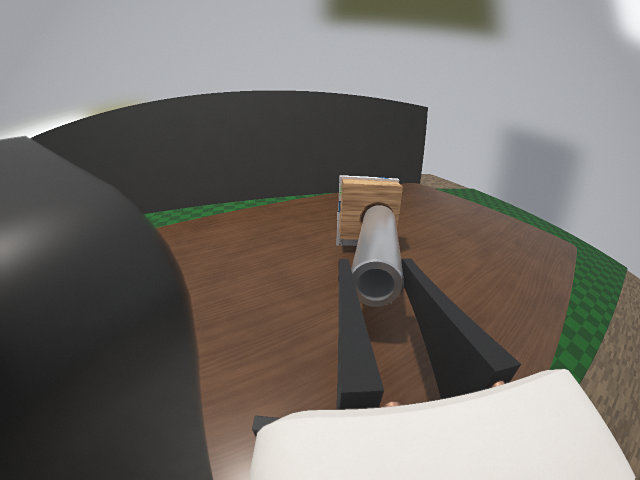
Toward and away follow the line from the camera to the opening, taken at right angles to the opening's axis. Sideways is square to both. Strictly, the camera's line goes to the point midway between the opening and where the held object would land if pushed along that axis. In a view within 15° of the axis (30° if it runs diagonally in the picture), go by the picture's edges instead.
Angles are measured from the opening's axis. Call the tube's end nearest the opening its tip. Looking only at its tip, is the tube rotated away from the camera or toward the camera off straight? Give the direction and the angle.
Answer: Away from the camera, 10°

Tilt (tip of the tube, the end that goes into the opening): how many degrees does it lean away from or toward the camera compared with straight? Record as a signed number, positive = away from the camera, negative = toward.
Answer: 10°

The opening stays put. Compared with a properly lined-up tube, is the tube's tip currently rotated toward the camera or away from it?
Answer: The tip is rotated 10° away from the camera.

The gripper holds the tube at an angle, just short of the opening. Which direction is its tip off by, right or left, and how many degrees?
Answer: Right, 9 degrees
